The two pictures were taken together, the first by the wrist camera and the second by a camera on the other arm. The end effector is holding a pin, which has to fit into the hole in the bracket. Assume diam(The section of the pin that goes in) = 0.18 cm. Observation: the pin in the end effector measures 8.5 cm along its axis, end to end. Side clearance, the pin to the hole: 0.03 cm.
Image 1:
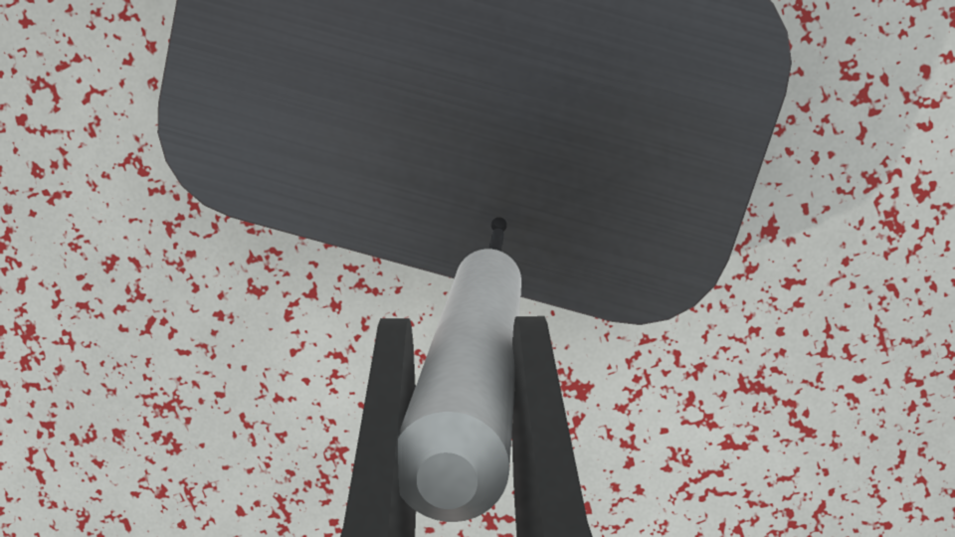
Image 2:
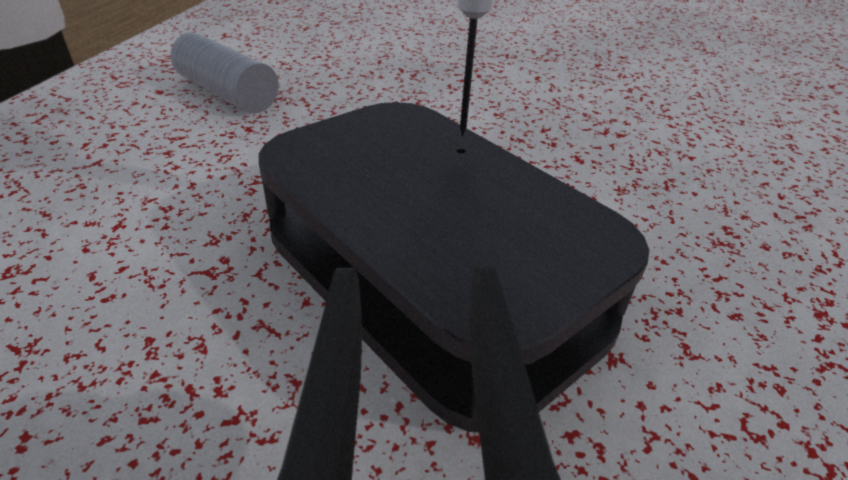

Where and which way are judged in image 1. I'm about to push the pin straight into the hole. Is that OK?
Yes. It's lined up and straight, so slide it straight in.
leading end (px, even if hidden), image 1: (498, 230)
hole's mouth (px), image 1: (498, 225)
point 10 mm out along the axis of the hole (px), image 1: (496, 237)
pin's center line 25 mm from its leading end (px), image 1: (491, 267)
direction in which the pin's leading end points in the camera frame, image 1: [0.06, -0.23, 0.97]
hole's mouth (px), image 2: (461, 151)
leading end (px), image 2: (462, 136)
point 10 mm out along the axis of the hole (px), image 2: (464, 116)
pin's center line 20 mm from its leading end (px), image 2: (469, 60)
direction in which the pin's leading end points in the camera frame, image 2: [-0.04, 0.77, 0.64]
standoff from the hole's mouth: 4.3 mm
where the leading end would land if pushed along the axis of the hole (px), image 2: (460, 150)
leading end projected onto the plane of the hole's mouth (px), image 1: (499, 225)
